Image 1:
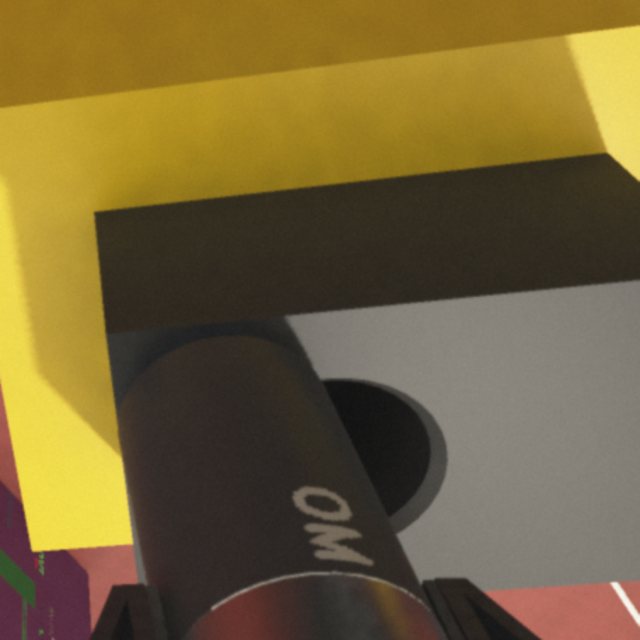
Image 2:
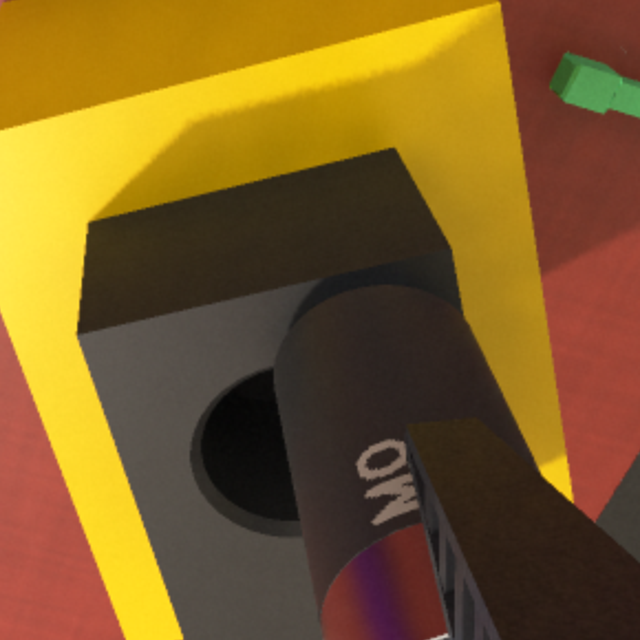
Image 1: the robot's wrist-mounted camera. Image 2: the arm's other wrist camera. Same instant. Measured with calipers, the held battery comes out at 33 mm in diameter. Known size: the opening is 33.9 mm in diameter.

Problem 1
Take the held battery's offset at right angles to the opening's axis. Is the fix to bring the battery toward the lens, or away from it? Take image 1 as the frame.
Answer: Away from the lens, 18 mm.
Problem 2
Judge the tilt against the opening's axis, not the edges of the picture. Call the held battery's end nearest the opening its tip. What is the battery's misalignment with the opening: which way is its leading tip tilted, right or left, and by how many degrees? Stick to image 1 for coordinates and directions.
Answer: Left, 4 degrees
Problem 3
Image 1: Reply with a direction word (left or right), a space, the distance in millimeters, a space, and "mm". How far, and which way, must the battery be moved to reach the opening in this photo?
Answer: right 14 mm
